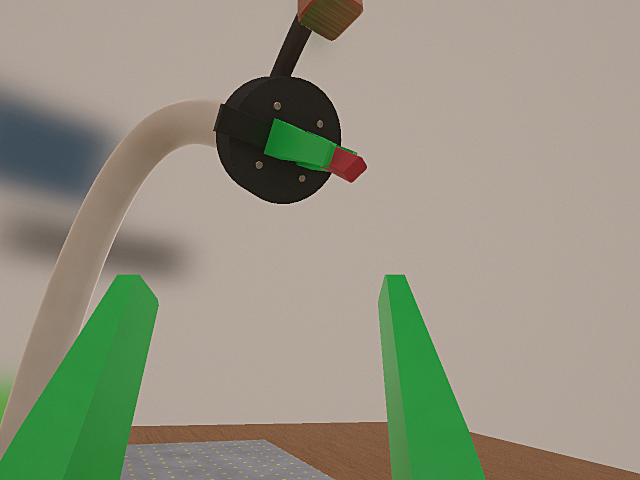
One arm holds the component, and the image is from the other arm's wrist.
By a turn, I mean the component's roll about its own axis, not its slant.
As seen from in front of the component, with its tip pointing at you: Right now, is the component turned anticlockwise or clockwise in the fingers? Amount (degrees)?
Clockwise, 31 degrees

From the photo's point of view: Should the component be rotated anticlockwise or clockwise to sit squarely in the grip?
Anticlockwise
